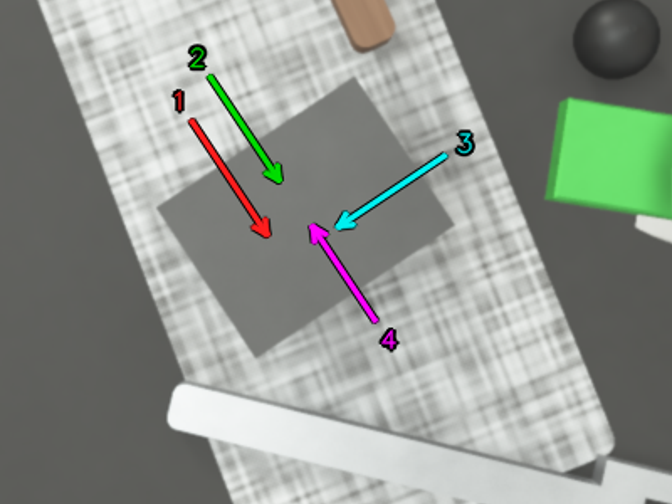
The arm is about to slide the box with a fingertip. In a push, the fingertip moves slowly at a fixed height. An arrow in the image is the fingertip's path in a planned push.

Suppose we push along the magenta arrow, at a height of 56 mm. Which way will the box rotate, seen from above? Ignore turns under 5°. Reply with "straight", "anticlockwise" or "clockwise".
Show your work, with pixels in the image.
The push goes from [375, 320] to [312, 226].
In the image, it goes mostly up.
The center of mass is at [302, 219].
The push's line passes through the center of mass.
Pushing up, through the center of mass, slides it with almost no turn.
Answer: straight
